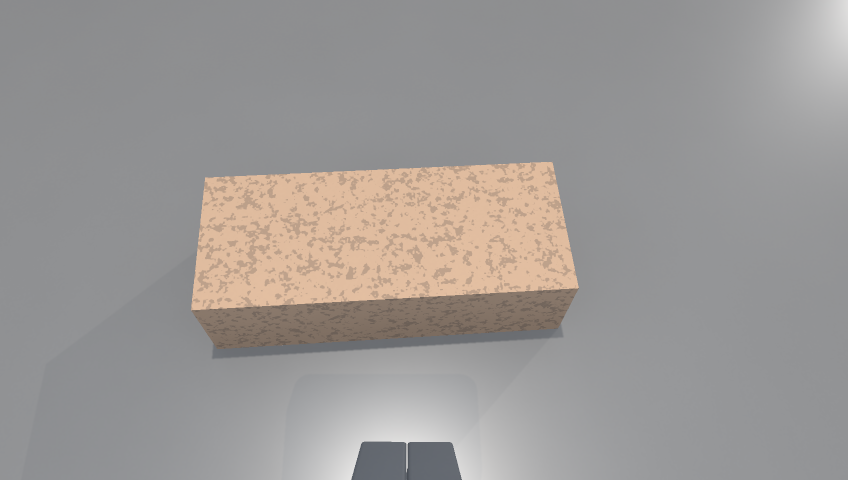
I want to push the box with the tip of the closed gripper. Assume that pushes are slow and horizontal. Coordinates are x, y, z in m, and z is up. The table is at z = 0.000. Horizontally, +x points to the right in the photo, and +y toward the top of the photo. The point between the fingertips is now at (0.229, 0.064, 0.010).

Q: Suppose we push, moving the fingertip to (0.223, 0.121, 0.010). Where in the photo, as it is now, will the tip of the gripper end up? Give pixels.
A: (385, 253)

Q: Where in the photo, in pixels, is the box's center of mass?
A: (385, 254)

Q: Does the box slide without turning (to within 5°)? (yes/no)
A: yes
